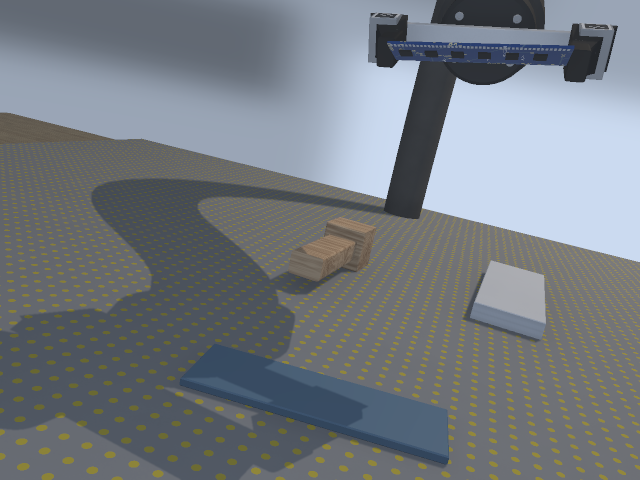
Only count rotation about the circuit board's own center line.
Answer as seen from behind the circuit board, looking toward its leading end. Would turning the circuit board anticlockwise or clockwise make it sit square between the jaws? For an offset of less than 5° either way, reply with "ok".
ok

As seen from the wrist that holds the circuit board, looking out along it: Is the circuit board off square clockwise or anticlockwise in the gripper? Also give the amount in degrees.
2° clockwise

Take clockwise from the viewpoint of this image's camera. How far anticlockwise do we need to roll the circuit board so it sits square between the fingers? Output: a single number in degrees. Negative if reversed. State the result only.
-2

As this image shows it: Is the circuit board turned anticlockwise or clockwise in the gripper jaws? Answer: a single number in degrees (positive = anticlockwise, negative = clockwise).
2
